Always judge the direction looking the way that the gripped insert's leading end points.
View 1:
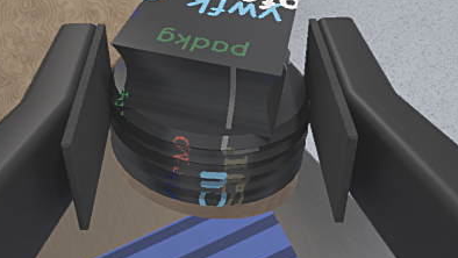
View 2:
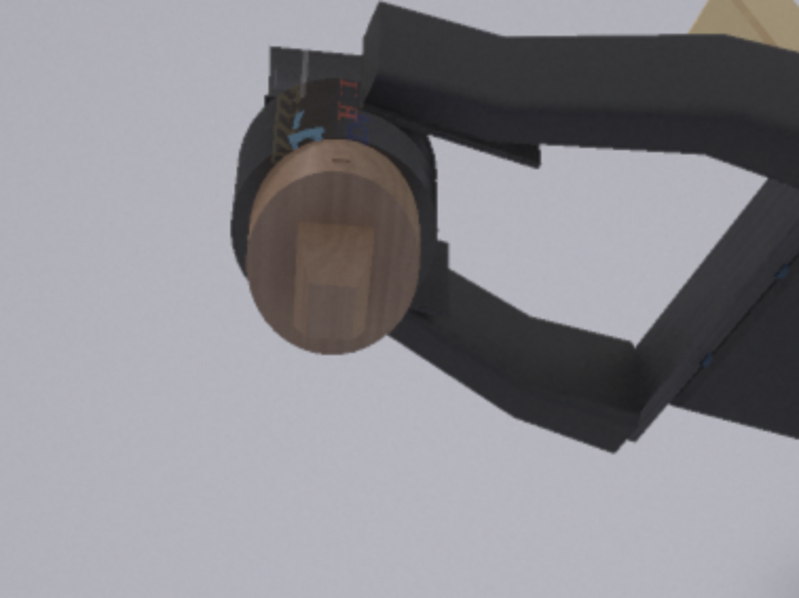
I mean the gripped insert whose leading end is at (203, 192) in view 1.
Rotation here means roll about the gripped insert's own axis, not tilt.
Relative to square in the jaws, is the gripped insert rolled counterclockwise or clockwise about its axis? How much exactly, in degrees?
15° clockwise
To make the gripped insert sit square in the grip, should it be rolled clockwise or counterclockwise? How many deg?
15° counterclockwise
